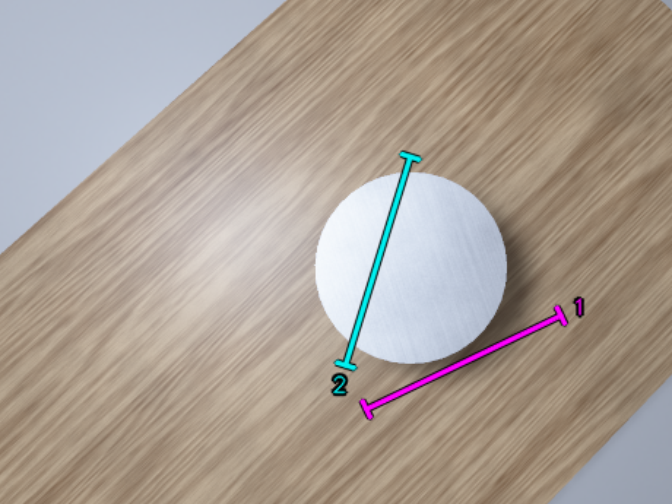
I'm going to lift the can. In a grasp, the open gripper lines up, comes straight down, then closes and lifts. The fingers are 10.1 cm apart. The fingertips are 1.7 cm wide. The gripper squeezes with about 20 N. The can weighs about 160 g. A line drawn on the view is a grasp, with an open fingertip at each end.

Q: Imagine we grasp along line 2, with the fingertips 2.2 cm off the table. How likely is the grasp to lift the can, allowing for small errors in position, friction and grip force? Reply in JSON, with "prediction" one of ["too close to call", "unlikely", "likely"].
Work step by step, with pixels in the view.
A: Open fingertips: [345, 365] and [410, 156]
Way in: clear.
The fingers overlap it by 1.3 cm from their tips.
Width at the pads: 8.3 cm
Once gripped, the pads press on it about 10° from head-on.
Weight: about 160 g
Center of mass: [412, 269], 1.6 cm horizontally from the middle of where it's gripped
The pads can hold that.
Answer: {"prediction": "likely"}
